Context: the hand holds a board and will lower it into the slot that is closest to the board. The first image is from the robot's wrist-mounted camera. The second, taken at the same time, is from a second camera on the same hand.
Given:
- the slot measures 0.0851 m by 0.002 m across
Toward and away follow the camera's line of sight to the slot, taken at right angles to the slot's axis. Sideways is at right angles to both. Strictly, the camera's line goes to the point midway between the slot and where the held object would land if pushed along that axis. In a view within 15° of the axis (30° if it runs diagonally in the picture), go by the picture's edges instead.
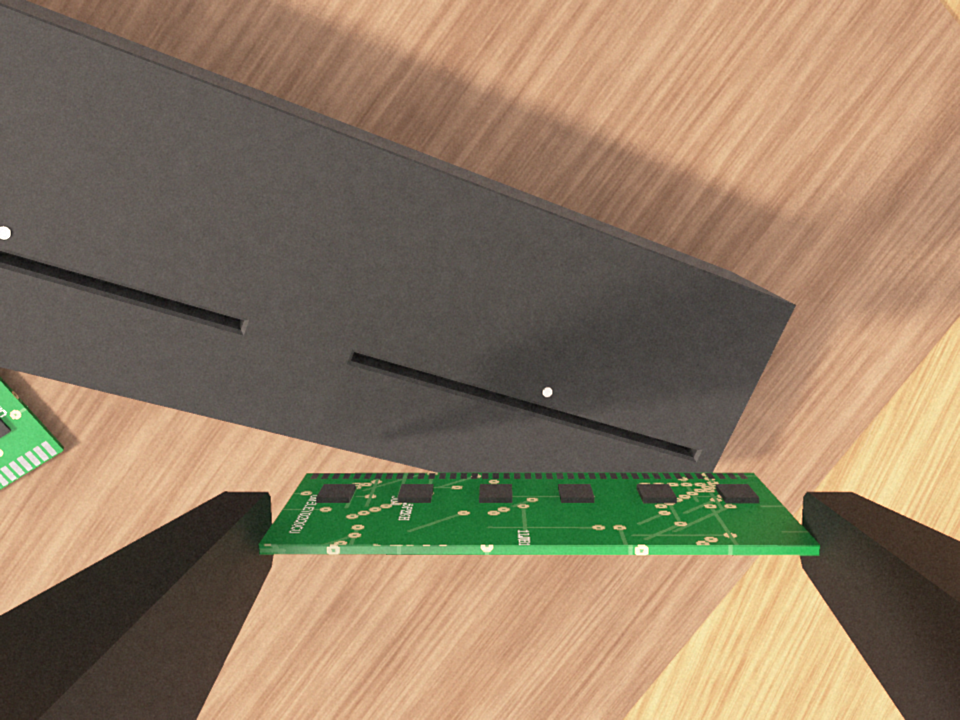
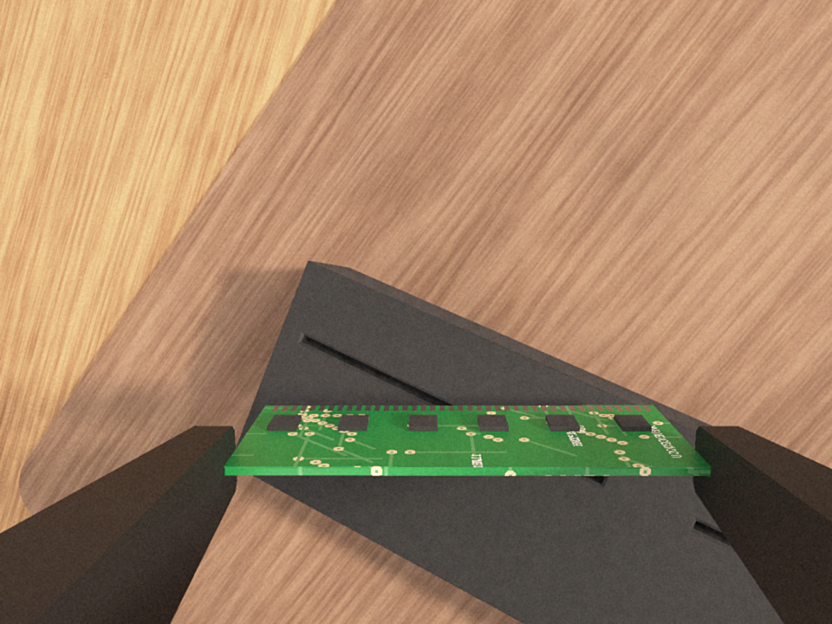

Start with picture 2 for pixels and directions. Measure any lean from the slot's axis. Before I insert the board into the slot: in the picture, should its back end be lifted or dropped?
Lifted
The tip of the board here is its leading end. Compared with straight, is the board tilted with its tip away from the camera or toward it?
It's tilted with its tip away from the camera.
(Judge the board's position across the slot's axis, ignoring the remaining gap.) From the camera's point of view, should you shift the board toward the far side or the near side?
The far side
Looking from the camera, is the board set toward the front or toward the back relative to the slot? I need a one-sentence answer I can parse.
It is set toward the front.
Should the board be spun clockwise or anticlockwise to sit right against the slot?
clockwise
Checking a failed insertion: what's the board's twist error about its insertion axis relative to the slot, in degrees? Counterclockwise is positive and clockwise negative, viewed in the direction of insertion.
22°
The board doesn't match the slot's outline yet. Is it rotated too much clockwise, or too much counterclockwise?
It's rotated too much counterclockwise.
